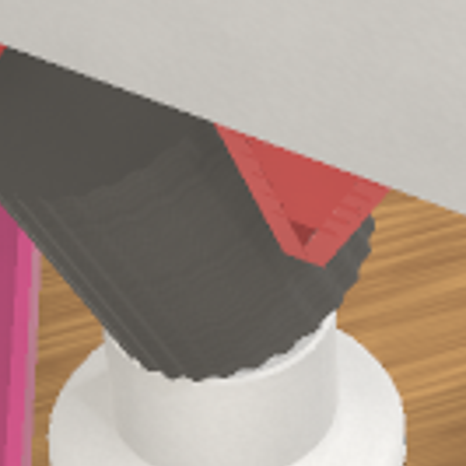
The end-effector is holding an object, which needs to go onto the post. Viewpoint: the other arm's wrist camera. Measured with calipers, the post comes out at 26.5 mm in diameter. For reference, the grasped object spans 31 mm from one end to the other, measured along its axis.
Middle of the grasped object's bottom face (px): (240, 258)
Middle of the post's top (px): (218, 298)
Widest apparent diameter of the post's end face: 225 px
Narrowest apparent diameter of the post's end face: 153 px
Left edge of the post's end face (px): (105, 305)
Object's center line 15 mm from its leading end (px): (177, 174)
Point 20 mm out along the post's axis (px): (209, 161)
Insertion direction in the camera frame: [0.03, 0.72, 0.69]
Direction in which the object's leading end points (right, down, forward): [0.43, 0.57, 0.69]
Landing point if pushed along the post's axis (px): (242, 307)
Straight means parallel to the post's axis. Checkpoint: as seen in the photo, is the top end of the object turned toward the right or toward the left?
left
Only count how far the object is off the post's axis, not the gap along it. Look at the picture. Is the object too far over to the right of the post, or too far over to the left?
right
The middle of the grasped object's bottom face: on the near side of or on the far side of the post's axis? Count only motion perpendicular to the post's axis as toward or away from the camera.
Near side
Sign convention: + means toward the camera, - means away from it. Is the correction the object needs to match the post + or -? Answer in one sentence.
The correction is -.
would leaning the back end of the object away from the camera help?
yes
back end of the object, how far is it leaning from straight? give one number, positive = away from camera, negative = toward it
-5°
